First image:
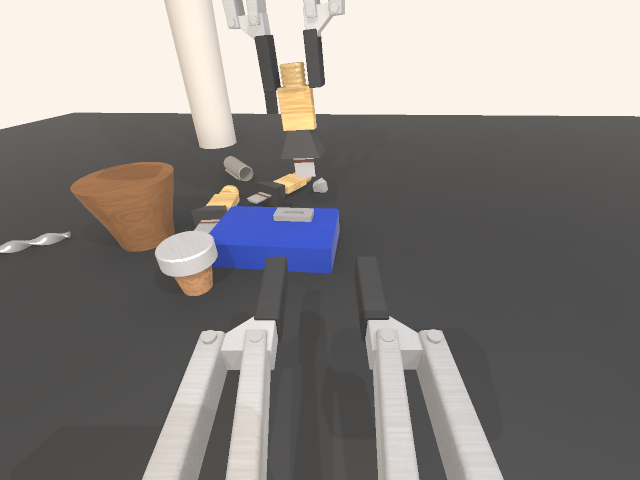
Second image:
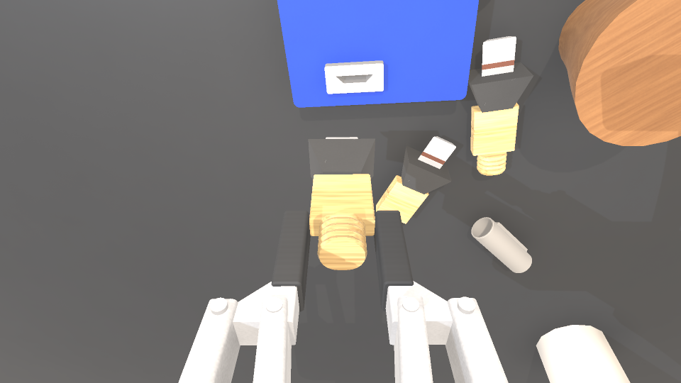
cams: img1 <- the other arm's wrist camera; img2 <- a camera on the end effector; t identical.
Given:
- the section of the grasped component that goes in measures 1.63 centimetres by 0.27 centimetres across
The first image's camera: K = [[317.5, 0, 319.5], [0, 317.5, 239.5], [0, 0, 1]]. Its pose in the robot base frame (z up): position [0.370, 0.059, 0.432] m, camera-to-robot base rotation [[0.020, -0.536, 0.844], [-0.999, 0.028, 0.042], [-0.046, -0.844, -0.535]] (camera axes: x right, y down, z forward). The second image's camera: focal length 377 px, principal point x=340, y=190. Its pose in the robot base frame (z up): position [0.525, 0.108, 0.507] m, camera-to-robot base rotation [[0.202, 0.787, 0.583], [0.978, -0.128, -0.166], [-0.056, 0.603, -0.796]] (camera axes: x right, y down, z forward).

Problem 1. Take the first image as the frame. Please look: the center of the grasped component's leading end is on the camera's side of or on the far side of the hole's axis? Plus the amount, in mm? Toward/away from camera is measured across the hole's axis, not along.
far side, 21.0 mm
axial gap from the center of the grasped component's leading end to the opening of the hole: 20.8 mm
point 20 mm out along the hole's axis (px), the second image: x=353, y=94
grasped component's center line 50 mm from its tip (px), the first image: x=297, y=111
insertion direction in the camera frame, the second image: [0.06, -0.60, 0.80]
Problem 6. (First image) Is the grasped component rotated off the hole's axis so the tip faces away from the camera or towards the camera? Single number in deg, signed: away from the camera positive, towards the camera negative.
-1
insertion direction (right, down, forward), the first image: [0.05, 0.84, 0.53]
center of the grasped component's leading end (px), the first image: x=306, y=176
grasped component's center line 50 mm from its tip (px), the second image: x=342, y=200
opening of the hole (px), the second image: x=354, y=79
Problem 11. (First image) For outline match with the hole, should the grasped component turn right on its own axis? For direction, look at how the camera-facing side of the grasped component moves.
yes
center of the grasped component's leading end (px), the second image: x=341, y=139
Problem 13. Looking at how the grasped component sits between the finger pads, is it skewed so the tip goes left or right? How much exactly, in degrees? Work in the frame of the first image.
0°
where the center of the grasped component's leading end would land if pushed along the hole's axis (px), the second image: x=343, y=120
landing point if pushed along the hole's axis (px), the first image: x=307, y=199
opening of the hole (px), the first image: x=293, y=212
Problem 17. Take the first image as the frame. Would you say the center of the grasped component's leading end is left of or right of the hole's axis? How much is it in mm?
right, 12.5 mm
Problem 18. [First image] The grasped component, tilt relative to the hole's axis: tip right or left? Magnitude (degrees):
right, 3°
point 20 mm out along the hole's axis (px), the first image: x=291, y=188
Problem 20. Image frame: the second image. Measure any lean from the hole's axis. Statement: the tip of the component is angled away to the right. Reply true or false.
false
